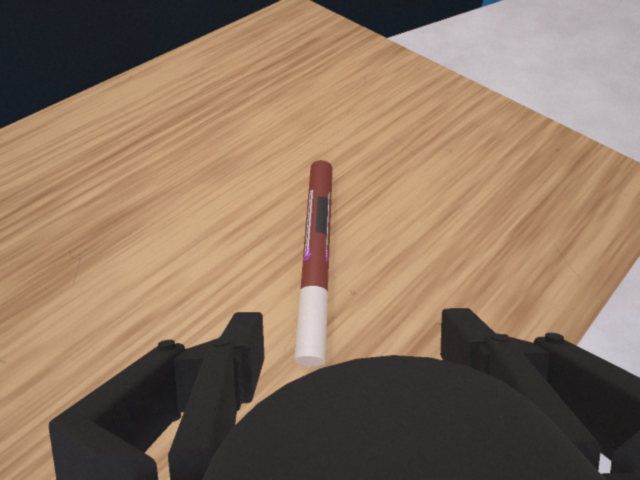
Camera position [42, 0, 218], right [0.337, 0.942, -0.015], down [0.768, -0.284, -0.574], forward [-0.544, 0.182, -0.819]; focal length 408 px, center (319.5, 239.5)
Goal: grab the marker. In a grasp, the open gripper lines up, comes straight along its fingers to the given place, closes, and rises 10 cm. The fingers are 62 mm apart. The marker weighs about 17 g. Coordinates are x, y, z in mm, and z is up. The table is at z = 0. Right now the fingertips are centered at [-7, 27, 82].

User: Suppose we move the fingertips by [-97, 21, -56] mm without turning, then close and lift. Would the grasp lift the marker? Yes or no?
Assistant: No
